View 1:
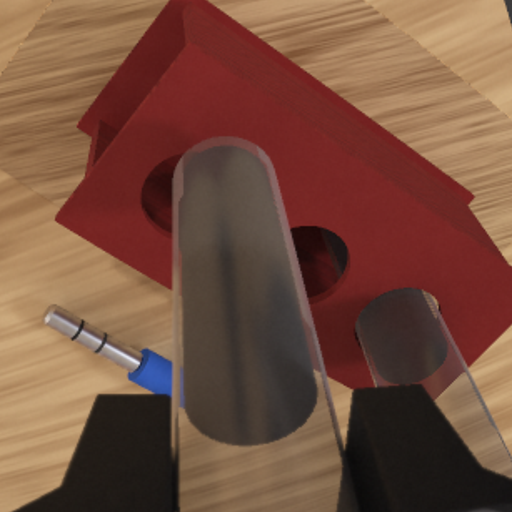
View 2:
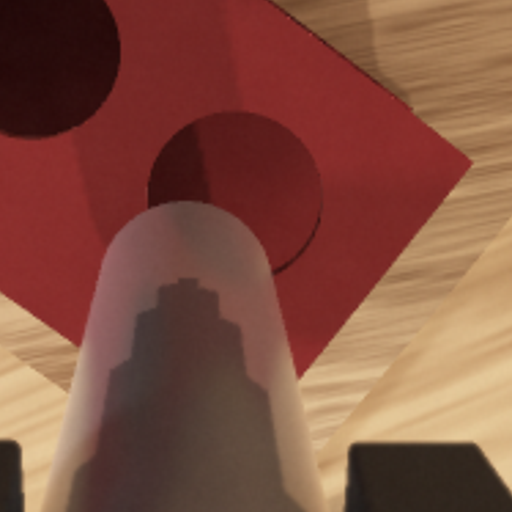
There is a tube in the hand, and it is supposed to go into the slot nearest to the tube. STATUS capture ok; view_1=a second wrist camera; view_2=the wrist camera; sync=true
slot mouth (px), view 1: (192, 198)
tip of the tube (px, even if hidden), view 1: (224, 180)
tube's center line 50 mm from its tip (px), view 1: (247, 373)
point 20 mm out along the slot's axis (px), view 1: (197, 257)
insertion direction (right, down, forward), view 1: [-0.04, -0.32, 0.95]
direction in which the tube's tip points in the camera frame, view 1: [-0.02, -0.32, 0.95]
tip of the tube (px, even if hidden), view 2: (185, 283)
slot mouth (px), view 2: (234, 199)
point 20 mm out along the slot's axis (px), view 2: (238, 241)
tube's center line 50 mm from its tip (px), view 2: (184, 477)
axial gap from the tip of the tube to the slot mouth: 7.4 mm
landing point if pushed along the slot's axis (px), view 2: (187, 266)
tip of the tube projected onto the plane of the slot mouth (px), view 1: (221, 162)
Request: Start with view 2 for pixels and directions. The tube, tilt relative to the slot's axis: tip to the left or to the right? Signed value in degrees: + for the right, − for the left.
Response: -1
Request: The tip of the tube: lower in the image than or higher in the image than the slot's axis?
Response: lower
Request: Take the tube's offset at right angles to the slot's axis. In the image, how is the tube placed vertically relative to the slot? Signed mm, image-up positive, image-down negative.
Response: -7.4 mm
